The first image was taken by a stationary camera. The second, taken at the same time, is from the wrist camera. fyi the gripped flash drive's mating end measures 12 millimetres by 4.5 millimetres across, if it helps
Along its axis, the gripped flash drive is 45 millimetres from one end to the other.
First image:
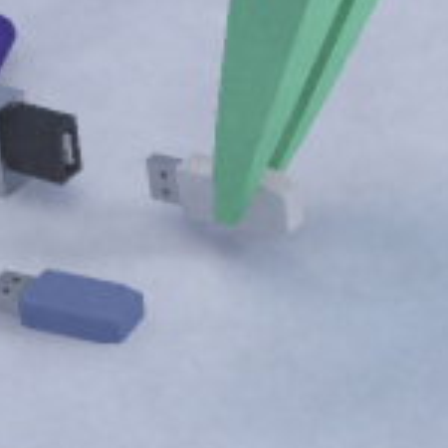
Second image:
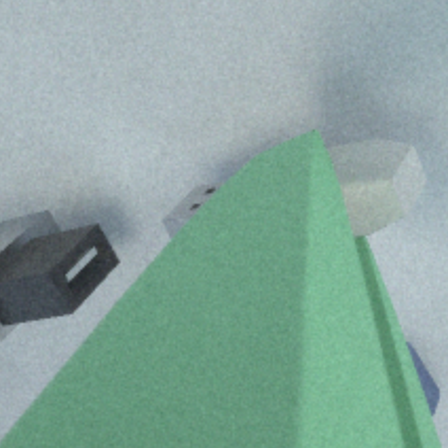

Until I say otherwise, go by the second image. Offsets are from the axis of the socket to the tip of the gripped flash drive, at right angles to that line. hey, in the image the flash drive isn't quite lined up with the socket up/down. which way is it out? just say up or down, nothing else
up
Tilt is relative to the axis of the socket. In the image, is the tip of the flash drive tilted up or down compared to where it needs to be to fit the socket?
up
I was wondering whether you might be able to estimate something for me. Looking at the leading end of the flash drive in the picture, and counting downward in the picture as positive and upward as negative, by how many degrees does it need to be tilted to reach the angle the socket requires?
+3.7°
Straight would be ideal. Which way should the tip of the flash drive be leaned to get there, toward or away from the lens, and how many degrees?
Toward the lens, 2.6°
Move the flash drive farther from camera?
No
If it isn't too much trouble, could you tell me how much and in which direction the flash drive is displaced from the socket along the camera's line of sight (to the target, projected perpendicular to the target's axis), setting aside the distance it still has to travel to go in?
2 mm away from the camera
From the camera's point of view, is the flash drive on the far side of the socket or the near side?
The far side
